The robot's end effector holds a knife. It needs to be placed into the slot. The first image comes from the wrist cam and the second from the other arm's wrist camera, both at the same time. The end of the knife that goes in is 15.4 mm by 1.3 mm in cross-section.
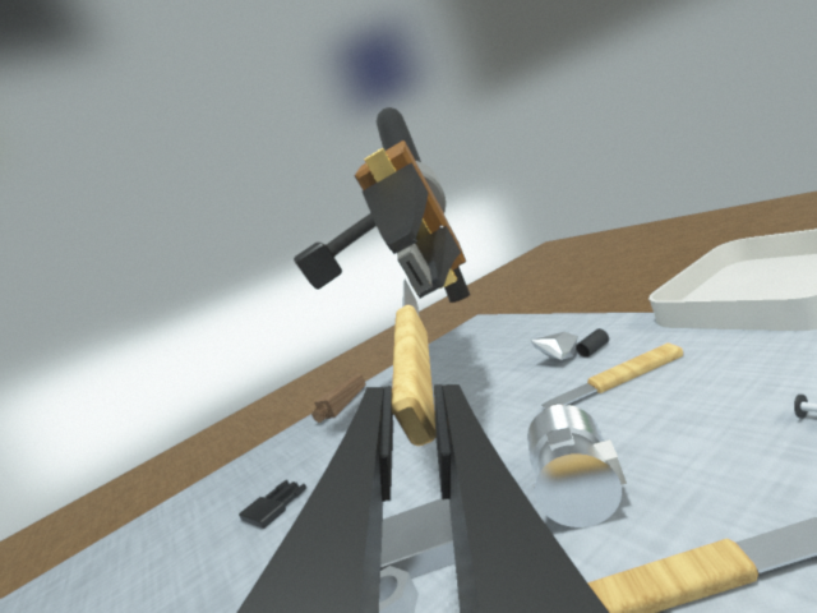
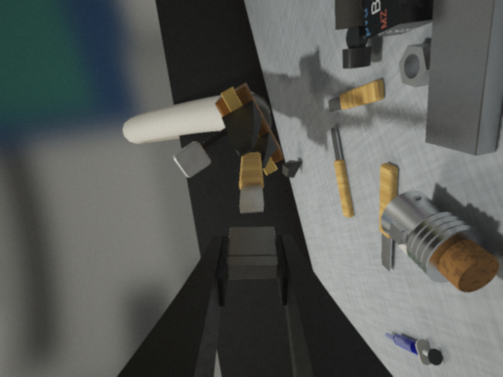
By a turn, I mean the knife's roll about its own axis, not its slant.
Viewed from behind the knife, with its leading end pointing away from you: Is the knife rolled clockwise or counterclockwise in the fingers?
Counterclockwise
